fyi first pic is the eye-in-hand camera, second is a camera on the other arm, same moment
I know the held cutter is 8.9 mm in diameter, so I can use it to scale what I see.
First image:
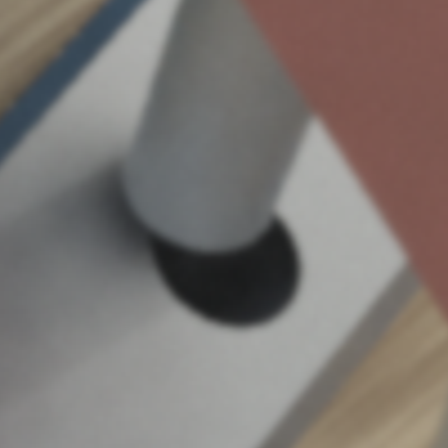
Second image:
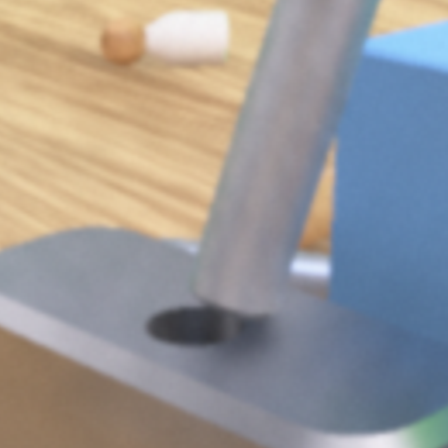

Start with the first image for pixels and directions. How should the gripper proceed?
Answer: Swing the held cutter's tail end 4.9° right and 15.7° down in the image, pivoting on its leading end. Move the held cutter 2 mm right and 3 mm down in the image. Then guide it straight in.
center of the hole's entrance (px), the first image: [226, 254]
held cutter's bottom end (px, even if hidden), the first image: [194, 195]
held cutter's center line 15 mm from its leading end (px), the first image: [246, 58]
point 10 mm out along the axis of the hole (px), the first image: [288, 210]
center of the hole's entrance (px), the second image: [194, 325]
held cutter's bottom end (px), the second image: [230, 304]
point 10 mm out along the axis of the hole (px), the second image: [194, 222]
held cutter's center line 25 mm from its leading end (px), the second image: [312, 46]
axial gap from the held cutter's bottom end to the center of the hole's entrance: 1 mm
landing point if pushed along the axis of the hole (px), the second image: [230, 317]
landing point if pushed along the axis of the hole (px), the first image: [187, 201]
